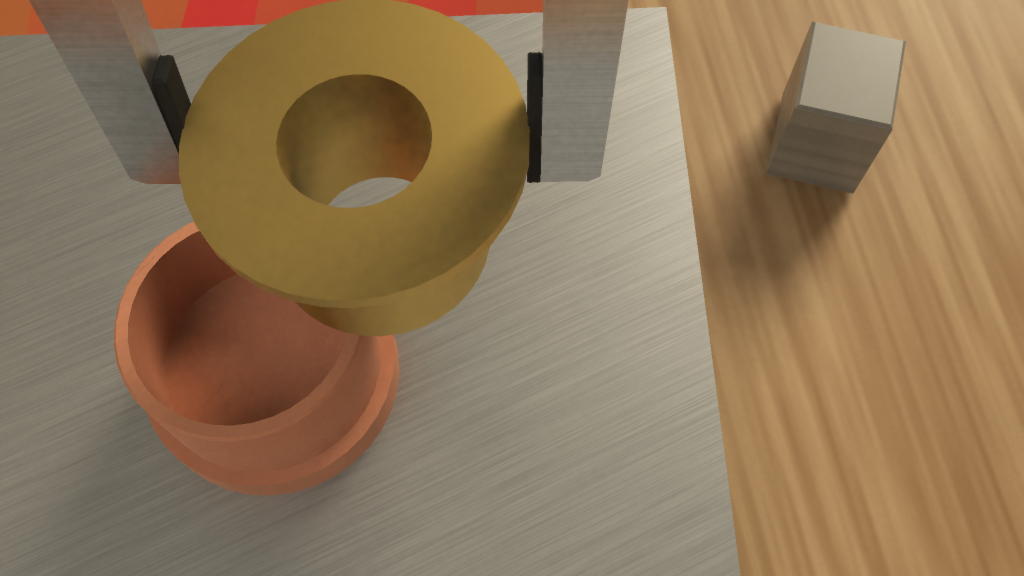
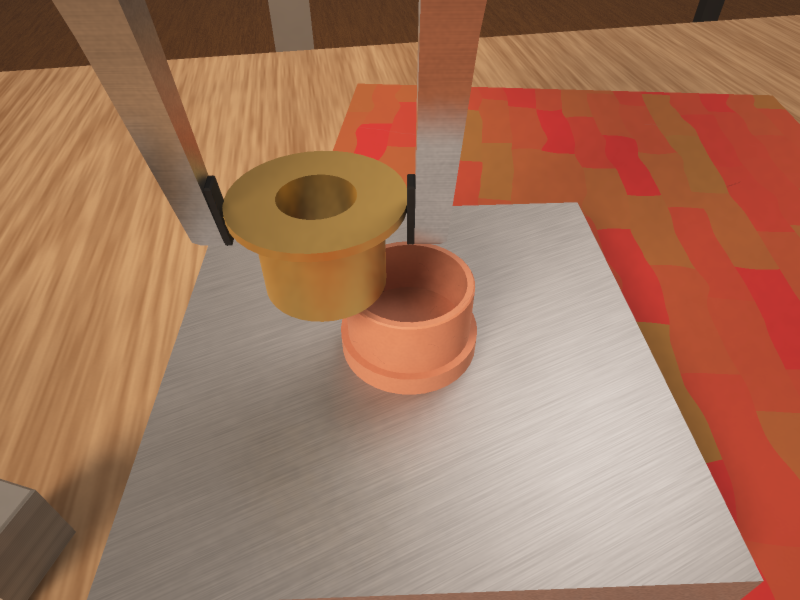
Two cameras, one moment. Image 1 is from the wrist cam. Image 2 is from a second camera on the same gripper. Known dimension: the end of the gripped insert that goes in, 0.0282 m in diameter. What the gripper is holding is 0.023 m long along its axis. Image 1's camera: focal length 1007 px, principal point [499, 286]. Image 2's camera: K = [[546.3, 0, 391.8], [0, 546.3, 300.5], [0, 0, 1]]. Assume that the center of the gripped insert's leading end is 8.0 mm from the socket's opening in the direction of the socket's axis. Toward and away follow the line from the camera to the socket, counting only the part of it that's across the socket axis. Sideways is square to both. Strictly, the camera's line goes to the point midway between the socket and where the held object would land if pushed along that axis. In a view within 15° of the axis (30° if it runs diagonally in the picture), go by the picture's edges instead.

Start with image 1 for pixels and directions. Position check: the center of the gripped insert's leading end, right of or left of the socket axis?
right

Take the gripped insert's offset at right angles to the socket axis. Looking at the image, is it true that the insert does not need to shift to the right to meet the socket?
Yes

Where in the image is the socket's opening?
[239, 317]

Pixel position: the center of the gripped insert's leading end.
[381, 234]

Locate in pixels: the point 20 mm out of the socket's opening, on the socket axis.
[194, 252]

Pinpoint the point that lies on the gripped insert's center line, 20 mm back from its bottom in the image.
[358, 152]

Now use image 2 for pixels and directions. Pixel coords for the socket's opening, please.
[409, 280]

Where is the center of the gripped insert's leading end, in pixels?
[326, 278]

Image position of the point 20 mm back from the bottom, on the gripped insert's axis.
[317, 207]

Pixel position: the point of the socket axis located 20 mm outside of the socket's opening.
[409, 215]

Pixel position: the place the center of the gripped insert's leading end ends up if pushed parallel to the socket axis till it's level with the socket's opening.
[329, 303]

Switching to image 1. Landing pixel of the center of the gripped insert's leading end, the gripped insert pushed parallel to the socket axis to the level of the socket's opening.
[389, 260]

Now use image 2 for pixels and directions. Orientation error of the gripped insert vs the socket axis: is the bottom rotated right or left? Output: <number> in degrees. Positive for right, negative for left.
0

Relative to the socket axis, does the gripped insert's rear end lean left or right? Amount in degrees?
0 degrees
